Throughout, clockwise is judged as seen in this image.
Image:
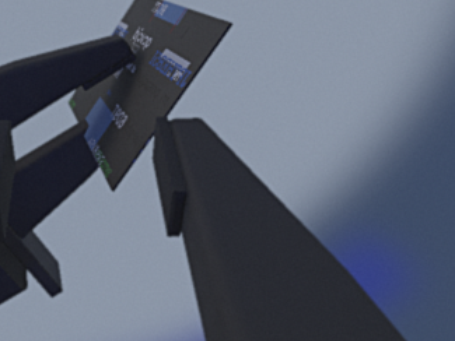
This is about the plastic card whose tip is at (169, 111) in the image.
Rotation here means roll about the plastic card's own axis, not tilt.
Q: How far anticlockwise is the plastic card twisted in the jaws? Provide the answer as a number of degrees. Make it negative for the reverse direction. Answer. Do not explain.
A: 25
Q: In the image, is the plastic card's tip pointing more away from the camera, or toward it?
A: toward
